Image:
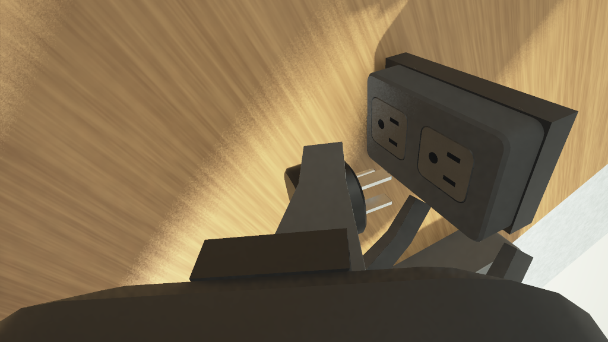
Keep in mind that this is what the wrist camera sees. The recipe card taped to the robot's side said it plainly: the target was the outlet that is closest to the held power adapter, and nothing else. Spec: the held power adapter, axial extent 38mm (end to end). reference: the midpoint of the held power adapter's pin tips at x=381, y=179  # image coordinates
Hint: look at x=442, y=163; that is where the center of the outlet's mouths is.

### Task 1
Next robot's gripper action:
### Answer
Swing the held power adapter's back end 2° down in the image and 5° toward the camera, pivoting on its tip. Twist it 3° clockwise, as seen from its back end. Shift the held power adapter 3.7 mm down in the image and 1.9 mm away from the camera. Then slide it straight in.

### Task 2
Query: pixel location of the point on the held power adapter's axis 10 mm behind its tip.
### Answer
x=360, y=187

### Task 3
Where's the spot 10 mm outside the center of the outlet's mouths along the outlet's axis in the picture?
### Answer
x=424, y=171

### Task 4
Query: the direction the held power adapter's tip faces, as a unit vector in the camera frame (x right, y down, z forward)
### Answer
[0.93, -0.31, 0.19]

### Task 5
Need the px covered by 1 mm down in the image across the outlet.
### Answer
2.2

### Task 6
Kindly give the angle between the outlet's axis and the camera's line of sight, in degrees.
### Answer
52°

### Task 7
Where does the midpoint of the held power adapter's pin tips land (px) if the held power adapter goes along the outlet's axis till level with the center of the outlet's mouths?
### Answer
x=441, y=155

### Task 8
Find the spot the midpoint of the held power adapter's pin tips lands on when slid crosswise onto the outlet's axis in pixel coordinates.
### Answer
x=383, y=188

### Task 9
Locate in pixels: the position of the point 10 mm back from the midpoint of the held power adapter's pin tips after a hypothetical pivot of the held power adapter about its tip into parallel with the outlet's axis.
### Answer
x=361, y=188
